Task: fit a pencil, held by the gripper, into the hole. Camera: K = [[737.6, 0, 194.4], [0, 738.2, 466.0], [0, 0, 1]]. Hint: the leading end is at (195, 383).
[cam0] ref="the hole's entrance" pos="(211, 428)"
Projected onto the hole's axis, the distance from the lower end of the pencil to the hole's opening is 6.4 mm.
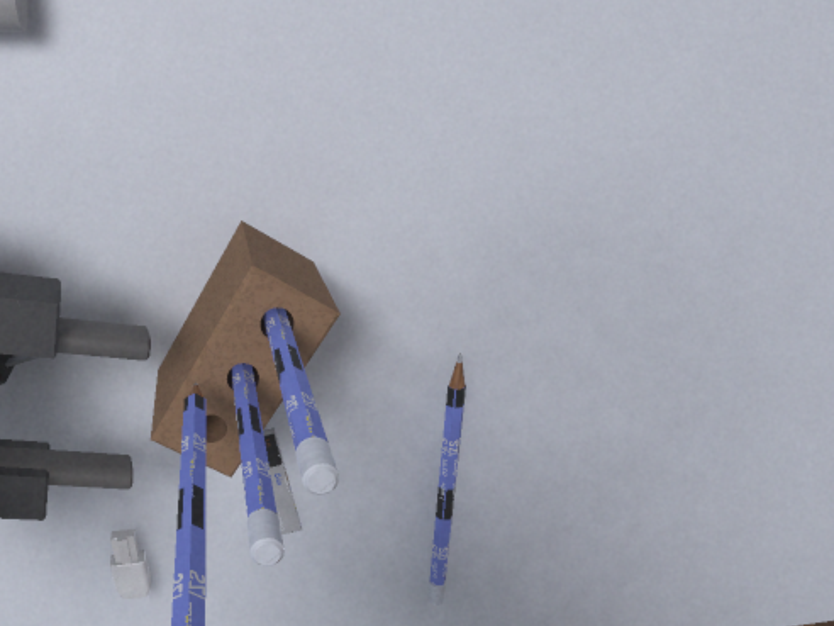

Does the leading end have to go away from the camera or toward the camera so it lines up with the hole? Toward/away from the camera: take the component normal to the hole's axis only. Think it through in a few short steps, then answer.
Leading end at (195, 383), hole at (211, 428)
Gap along the axis ≈ 6.4 mm
Pushed straight in, it lands at (195, 375)
Its miss has a component of 53.4 px toward the camera
Scale that way ≈ 2.55 px/mm
Offset = 53.4 / 2.55 = 20.9 mm
So: away
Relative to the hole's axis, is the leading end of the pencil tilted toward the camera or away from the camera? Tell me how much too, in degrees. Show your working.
Leading end at (195, 383)
50 mm back along its center line: (193, 460)
If it were straight, that would be at (195, 456)
The difference has a component of 4.5 px away from the camera
At about 3.07 px/mm, that's 4.5 / 3.07 = 1.5 mm
Its tail end leans asin(1.5 / 50) = 2° that way, so its leading end points toward the camera
So: toward, 2 degrees
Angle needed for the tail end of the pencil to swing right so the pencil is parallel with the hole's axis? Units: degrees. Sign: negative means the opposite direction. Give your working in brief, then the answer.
Leading end at (195, 383)
50 mm back along its center line: (193, 460)
If it were straight, that would be at (195, 456)
The difference has a component of 2.6 px left
At about 3.53 px/mm, that's 2.6 / 3.53 = 0.7 mm
Its tail end leans asin(0.7 / 50) = 1° that way, so its leading end points right
So: 1
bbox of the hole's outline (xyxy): [195, 414, 226, 442]
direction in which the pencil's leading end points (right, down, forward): [0.01, -0.53, 0.85]
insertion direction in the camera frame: [0.00, -0.51, 0.86]
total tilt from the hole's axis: 2 degrees
